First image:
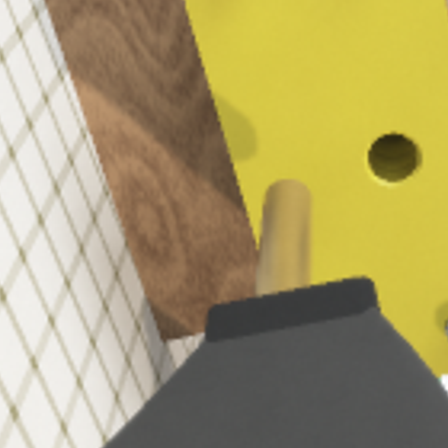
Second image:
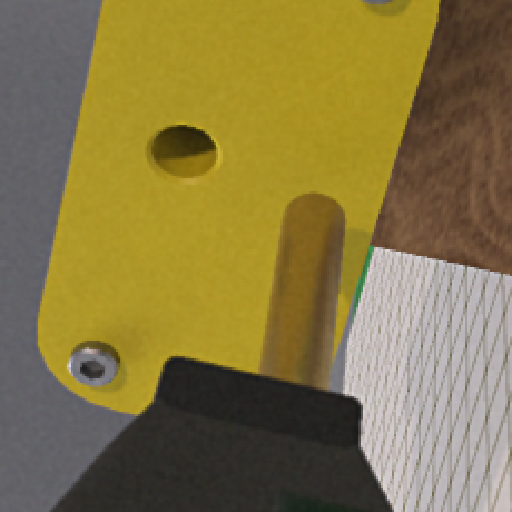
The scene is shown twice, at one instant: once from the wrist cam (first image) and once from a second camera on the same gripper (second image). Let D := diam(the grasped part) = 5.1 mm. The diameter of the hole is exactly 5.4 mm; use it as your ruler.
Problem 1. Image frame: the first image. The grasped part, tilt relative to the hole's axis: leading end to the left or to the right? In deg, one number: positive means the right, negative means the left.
-3

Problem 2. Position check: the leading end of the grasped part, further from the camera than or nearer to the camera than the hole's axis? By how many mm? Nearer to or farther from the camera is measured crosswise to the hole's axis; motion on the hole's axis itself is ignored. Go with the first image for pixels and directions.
3.8 mm further

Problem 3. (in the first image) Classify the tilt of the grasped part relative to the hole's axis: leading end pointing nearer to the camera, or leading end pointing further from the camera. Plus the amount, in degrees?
8° nearer

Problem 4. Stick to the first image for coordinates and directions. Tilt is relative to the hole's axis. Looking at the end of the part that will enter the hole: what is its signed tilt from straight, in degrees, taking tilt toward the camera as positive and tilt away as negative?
8°
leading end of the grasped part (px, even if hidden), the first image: [288, 198]
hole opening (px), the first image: [393, 159]
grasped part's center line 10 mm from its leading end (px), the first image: [285, 244]
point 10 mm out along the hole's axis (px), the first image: [394, 188]
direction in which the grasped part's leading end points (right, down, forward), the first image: [0.03, -0.51, 0.86]
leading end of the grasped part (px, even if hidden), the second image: [314, 217]
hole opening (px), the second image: [183, 154]
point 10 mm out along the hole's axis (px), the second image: [163, 234]
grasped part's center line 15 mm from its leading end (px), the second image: [300, 325]
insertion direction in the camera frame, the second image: [0.00, -0.47, 0.88]
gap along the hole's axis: 4.5 mm
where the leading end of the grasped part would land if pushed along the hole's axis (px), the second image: [319, 182]
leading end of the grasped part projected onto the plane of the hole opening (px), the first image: [291, 185]

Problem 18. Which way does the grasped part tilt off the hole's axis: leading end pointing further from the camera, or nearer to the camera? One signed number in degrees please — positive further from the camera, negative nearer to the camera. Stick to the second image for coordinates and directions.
8

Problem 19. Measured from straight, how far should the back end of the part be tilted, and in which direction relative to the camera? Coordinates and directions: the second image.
8°, away from the camera

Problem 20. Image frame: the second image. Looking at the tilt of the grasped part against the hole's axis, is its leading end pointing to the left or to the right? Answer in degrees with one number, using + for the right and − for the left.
0
